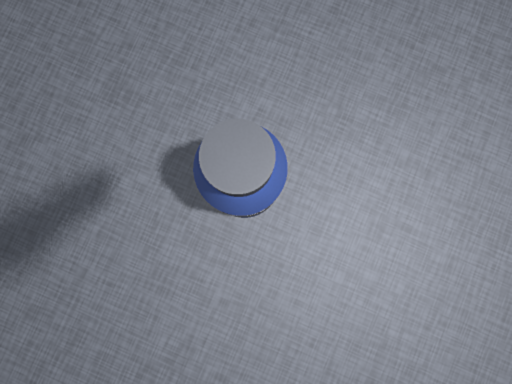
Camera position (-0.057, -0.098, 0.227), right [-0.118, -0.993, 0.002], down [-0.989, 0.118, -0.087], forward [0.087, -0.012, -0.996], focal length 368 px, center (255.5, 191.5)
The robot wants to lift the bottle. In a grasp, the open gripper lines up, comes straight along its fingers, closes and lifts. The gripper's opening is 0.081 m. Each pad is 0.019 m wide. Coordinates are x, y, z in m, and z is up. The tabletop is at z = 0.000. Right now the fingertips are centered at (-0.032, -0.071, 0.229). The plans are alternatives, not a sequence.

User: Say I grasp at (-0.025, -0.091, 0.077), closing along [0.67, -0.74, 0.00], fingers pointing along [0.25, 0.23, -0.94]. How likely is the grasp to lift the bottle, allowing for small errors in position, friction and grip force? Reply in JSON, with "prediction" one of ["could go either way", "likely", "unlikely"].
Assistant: {"prediction": "likely"}

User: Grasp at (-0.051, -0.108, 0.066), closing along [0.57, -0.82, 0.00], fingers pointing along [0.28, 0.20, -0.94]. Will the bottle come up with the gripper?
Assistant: No

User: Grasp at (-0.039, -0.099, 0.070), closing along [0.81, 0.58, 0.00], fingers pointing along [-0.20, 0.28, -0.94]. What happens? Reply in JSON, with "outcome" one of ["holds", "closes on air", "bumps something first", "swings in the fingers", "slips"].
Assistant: {"outcome": "holds"}
